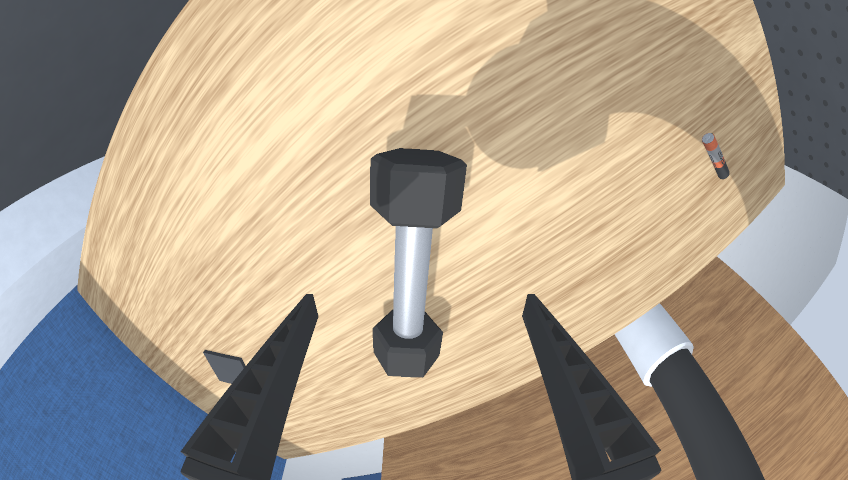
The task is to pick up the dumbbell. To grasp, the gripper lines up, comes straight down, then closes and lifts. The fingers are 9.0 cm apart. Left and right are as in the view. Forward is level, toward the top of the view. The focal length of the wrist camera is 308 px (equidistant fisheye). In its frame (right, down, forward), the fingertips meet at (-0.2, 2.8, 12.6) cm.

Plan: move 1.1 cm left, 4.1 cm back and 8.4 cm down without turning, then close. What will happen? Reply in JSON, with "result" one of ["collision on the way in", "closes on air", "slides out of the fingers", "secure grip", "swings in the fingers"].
{"result": "secure grip"}

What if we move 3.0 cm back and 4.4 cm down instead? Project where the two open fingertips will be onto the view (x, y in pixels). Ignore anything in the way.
(345, 297) and (495, 297)

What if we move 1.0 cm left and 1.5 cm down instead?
(304, 284) and (495, 285)

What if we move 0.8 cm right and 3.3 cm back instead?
(345, 357) and (526, 354)
